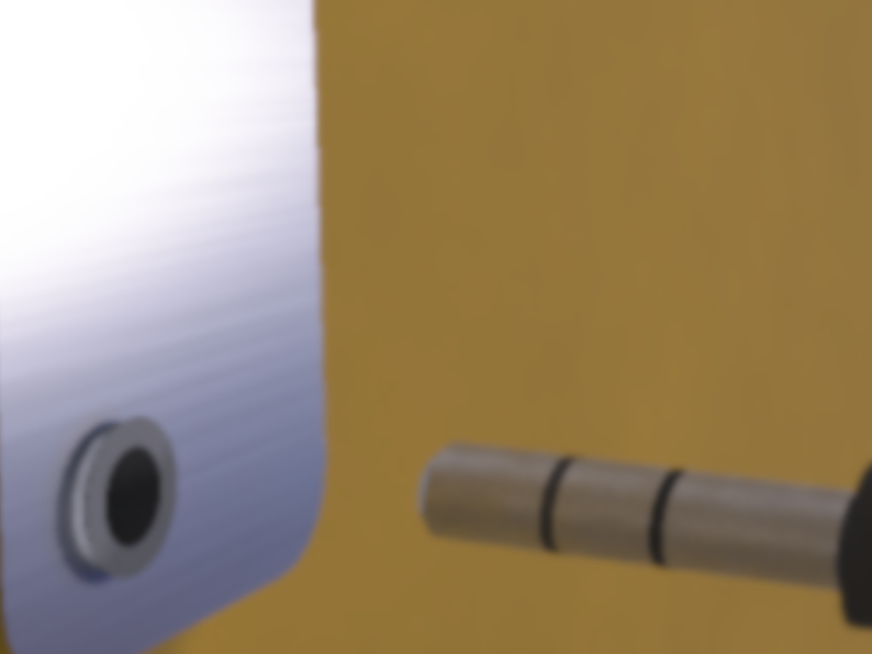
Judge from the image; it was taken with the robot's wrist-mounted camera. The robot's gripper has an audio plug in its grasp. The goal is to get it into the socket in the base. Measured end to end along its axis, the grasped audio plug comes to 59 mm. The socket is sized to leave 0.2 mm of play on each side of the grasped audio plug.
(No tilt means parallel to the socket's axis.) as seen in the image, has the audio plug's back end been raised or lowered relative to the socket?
it's been lowered.
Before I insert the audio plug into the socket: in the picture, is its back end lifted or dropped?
Dropped
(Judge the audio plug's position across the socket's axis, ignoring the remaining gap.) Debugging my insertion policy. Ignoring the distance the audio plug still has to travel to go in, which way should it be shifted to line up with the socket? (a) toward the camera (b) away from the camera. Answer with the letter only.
a
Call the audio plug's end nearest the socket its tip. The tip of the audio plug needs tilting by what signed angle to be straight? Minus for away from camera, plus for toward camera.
+3°
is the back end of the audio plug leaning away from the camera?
no
